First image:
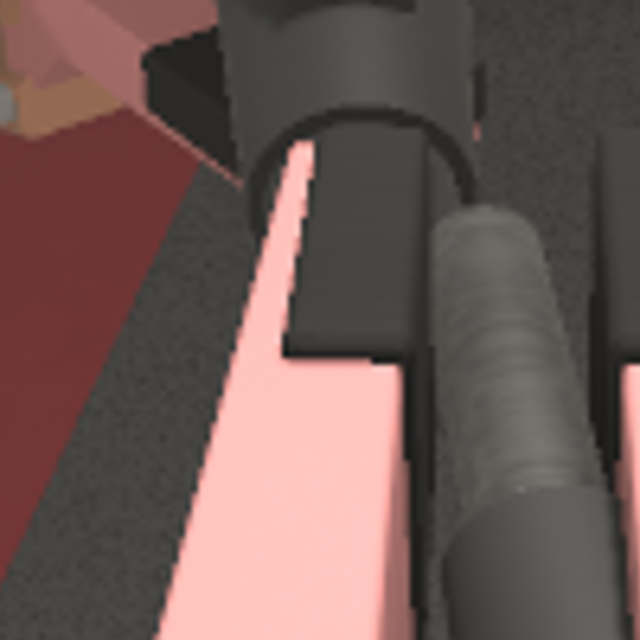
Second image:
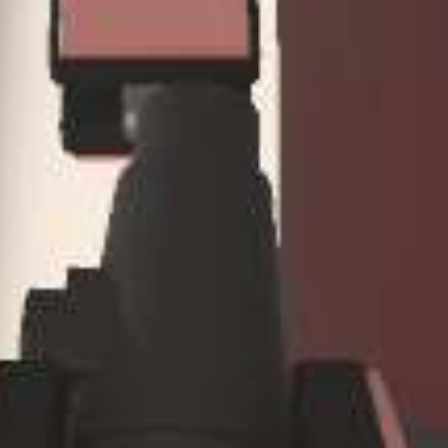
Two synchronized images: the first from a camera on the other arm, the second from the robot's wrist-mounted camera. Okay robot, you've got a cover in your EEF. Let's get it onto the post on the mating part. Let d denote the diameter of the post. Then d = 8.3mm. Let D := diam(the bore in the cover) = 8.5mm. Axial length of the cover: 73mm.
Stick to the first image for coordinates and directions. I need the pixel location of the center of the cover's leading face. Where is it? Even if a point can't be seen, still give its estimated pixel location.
x=370, y=286
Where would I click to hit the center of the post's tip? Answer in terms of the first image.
x=477, y=243
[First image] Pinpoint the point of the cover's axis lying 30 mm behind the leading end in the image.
x=348, y=66
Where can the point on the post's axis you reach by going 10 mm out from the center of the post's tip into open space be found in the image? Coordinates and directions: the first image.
x=460, y=167
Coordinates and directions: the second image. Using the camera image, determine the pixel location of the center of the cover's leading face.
x=198, y=118
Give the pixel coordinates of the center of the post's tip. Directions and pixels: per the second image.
x=156, y=137
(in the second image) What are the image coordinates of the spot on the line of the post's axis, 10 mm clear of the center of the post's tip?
x=155, y=205
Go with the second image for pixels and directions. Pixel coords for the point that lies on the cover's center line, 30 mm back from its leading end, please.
x=185, y=349
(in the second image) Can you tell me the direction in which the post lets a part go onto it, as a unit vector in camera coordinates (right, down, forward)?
[0.00, -0.80, 0.60]
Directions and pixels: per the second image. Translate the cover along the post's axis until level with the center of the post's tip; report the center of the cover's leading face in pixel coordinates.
x=198, y=99
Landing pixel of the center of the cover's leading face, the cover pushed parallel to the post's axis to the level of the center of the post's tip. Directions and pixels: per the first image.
x=373, y=309
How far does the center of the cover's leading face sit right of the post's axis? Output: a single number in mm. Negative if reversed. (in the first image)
-7.9
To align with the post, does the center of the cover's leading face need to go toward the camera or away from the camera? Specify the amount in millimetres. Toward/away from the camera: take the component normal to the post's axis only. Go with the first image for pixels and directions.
toward, 4.1 mm
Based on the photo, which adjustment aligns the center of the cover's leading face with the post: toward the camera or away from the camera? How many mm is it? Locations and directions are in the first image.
toward, 4.1 mm
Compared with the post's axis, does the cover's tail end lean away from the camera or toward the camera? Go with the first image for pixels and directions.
toward
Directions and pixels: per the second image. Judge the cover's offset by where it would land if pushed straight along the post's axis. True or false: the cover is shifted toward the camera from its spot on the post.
True
